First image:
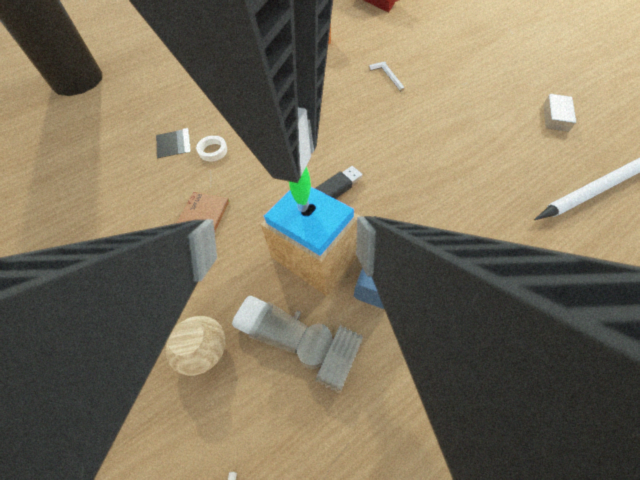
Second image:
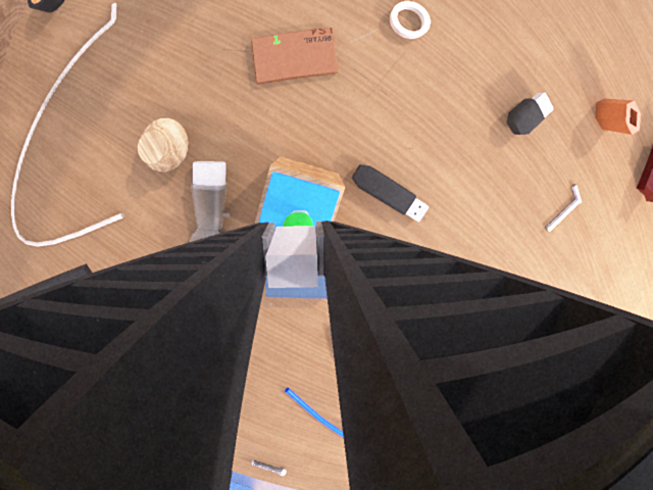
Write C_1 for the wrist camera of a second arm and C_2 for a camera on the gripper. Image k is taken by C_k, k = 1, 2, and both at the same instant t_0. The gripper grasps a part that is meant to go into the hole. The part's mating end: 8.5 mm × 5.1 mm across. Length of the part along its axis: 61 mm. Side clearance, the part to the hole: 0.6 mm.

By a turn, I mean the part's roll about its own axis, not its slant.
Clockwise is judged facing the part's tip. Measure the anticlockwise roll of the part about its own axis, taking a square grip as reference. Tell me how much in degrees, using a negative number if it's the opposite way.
0
